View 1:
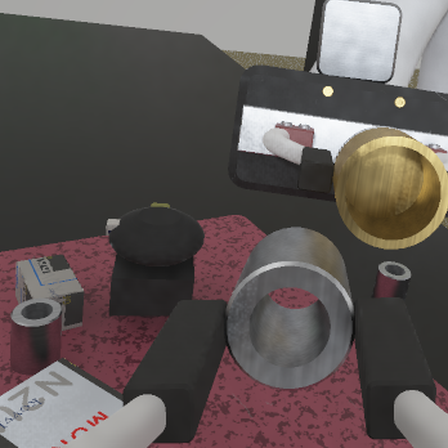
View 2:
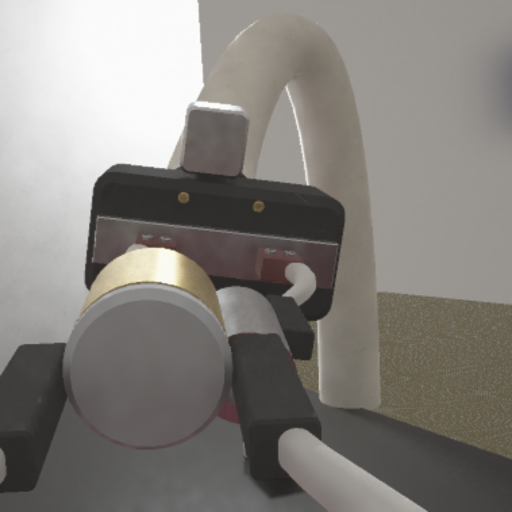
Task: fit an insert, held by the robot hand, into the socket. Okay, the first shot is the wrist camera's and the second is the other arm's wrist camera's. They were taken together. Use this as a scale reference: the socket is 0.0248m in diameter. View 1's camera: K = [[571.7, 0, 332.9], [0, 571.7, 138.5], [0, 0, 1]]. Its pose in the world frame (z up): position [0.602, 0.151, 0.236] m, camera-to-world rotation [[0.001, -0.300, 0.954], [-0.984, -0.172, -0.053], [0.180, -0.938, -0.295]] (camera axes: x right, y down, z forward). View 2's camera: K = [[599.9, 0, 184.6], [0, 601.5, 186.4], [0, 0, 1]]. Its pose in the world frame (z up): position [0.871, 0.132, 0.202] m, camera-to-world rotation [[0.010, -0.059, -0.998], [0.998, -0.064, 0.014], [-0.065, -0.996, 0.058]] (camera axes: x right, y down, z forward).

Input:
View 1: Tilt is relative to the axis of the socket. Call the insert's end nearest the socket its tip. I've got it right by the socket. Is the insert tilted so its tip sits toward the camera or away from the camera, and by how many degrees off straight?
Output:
Tip away from the camera, 4°
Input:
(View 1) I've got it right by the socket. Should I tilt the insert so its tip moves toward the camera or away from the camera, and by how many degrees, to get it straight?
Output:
Tip toward the camera, 4°
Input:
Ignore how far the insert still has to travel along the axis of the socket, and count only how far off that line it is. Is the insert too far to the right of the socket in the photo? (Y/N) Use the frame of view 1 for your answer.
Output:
N
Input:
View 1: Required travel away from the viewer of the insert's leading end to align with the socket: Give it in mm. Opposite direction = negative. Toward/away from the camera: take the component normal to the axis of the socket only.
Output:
-12.8
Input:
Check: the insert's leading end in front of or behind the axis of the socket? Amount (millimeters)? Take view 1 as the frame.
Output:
Behind, 12.8 mm
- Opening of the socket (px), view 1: (393, 193)
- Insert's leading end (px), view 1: (295, 278)
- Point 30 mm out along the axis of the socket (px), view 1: (413, 223)
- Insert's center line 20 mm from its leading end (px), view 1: (292, 306)
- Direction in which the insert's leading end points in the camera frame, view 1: [-0.03, -0.05, 1.00]
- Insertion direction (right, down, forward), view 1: [-0.03, -0.11, 0.99]
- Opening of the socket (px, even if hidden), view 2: (153, 313)
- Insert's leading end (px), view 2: (247, 379)
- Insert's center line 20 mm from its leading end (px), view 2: (239, 342)
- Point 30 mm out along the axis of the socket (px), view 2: (156, 275)
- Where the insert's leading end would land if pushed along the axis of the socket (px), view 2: (253, 401)
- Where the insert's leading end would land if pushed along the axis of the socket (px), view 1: (296, 262)
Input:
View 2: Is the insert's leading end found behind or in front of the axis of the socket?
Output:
Behind
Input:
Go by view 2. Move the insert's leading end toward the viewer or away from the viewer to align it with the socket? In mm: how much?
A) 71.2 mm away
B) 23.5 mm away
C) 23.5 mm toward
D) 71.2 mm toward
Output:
C
